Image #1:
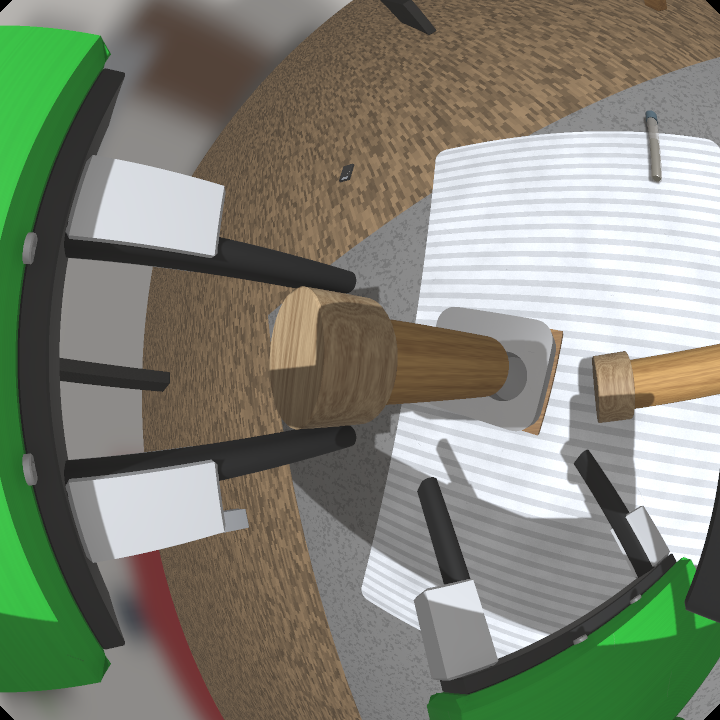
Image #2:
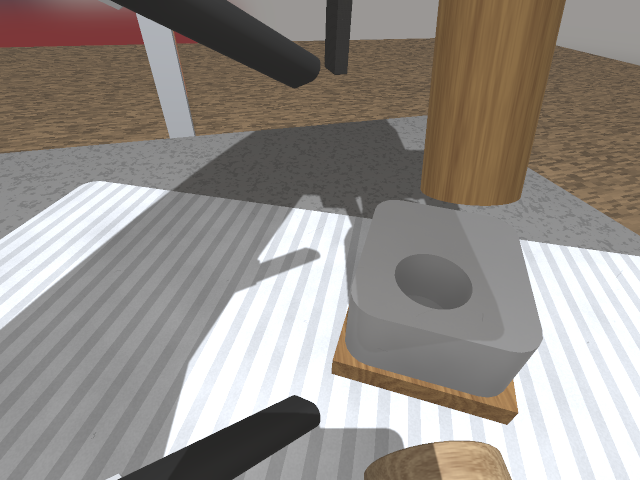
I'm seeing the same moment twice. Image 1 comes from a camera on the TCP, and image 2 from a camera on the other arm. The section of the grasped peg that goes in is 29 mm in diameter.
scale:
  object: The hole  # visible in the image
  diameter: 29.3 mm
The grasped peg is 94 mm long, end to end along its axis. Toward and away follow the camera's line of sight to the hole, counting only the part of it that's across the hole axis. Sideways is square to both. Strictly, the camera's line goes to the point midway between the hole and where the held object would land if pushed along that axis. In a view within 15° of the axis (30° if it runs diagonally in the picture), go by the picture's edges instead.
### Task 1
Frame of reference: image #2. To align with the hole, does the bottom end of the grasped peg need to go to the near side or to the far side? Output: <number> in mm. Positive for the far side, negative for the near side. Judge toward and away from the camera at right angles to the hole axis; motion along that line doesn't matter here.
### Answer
-2
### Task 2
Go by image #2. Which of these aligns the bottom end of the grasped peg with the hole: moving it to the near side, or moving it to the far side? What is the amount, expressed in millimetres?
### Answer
Near side, 2 mm
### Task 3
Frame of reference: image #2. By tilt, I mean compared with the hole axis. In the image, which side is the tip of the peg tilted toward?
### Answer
Right
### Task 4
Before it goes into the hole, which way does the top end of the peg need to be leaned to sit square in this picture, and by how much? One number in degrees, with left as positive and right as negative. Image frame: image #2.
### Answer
-10°
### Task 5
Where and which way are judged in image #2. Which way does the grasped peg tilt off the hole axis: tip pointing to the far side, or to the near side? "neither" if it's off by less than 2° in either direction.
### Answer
Near side
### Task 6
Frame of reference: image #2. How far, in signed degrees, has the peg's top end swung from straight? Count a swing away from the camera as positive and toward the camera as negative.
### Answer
+12°
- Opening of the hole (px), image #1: [503, 376]
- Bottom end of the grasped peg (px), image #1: [482, 366]
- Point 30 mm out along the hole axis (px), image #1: [489, 371]
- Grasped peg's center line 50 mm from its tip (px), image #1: [407, 362]
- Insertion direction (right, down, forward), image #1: [0.64, 0.12, 0.76]
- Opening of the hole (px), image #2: [432, 279]
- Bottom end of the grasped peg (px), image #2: [468, 191]
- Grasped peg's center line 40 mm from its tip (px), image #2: [491, 43]
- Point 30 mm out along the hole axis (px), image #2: [455, 216]
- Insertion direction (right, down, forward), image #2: [-0.03, 0.76, 0.64]
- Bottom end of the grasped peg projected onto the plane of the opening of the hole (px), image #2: [437, 277]
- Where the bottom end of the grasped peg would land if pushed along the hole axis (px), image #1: [501, 373]
